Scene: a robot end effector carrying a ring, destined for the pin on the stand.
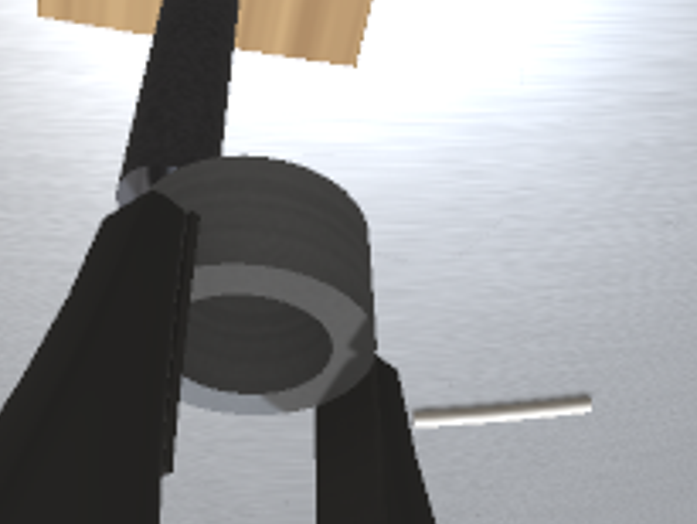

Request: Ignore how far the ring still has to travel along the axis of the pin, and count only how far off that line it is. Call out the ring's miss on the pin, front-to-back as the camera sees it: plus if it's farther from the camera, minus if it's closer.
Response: -2 mm
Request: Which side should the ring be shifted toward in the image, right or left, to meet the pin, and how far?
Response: Left, 9 mm
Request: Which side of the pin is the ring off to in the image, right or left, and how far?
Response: Right, 9 mm
